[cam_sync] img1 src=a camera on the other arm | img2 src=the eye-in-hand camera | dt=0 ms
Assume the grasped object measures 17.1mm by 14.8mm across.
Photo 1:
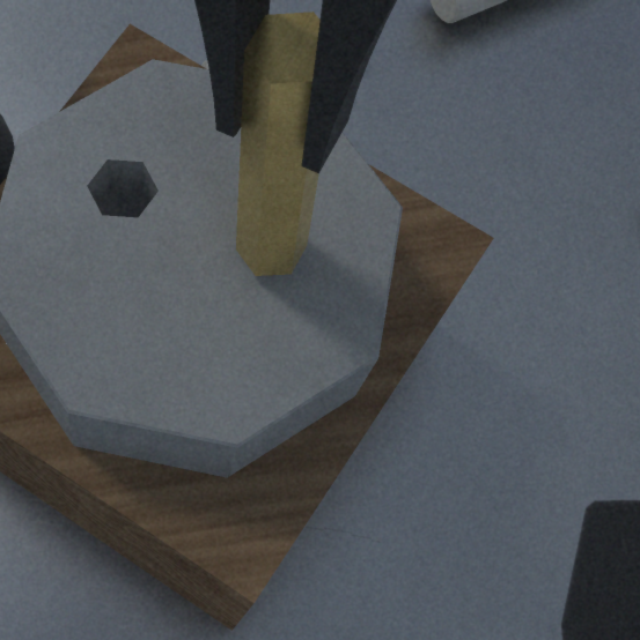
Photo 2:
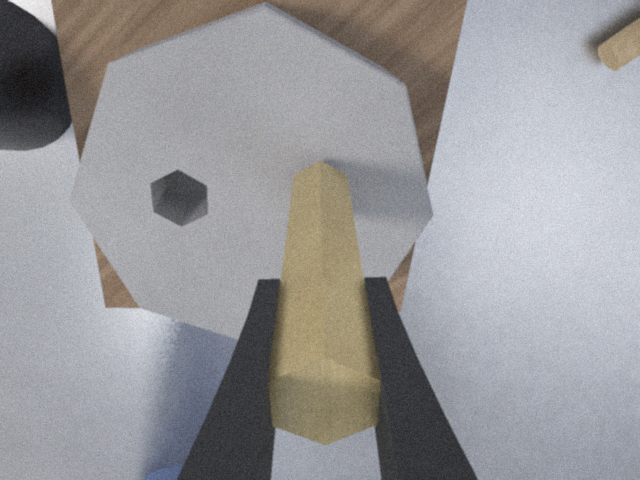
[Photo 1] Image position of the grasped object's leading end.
[271, 247]

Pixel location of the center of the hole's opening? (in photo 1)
[122, 188]

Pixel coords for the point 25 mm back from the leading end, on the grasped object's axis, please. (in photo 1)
[276, 194]

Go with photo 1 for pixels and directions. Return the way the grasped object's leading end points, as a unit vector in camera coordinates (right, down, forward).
[0.07, 0.33, 0.94]

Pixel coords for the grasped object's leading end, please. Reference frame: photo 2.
[320, 189]

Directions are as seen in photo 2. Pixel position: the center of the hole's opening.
[179, 199]

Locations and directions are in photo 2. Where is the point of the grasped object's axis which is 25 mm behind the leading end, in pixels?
[321, 230]

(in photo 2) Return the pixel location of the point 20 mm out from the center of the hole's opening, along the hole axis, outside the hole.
[165, 232]

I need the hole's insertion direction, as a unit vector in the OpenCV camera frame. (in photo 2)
[-0.08, -0.49, 0.87]

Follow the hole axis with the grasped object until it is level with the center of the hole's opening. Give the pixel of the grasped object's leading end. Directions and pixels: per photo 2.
[319, 185]

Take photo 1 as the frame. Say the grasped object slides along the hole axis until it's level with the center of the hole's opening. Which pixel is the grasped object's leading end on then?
[270, 252]

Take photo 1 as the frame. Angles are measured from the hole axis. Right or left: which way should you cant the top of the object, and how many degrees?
Right, 4 degrees

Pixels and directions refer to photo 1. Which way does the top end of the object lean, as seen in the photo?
Left

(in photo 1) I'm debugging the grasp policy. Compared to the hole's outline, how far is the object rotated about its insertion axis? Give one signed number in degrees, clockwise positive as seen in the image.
-6°

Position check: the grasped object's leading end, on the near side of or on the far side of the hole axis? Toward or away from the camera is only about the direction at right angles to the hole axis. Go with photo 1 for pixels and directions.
Near side

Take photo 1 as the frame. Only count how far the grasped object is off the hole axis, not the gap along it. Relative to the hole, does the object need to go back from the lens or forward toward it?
Back from the lens, 12.8 mm.

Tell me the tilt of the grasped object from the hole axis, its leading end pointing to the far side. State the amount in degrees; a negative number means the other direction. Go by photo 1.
-2

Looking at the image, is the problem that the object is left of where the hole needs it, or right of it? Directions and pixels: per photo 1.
It's right of it.

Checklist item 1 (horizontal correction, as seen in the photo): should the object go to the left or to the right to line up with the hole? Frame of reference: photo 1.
Left
